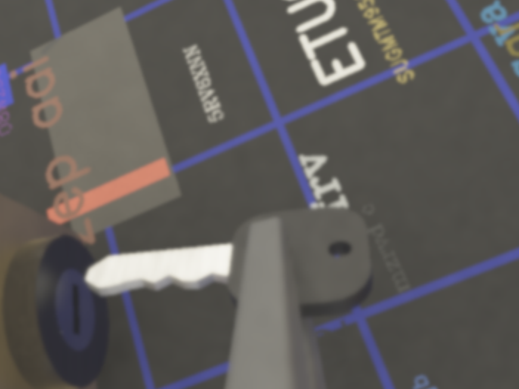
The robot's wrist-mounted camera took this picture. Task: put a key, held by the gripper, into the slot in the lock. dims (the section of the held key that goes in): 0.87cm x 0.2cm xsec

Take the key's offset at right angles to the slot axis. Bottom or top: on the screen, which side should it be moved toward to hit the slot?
bottom
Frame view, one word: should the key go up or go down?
down
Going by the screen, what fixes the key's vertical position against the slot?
Bring it lower
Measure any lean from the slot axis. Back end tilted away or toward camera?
away
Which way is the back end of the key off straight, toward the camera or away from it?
Away from the camera, by 3°.
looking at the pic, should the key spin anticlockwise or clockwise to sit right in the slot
anticlockwise
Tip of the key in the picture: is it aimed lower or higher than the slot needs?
higher
